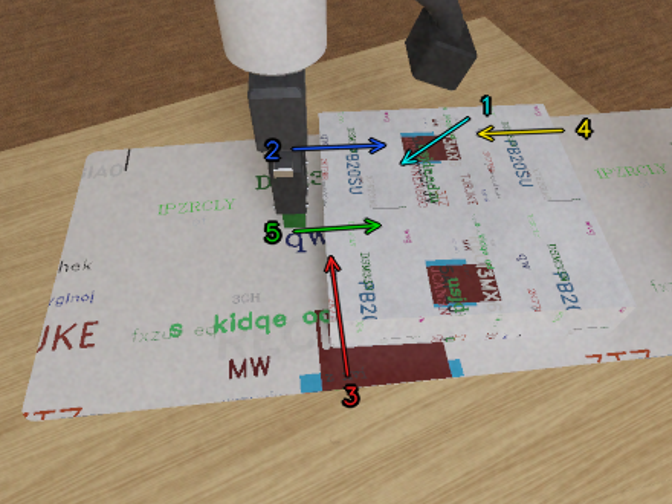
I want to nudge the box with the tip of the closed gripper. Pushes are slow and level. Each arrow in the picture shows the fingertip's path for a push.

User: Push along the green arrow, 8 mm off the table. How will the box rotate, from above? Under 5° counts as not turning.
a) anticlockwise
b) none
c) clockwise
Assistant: b
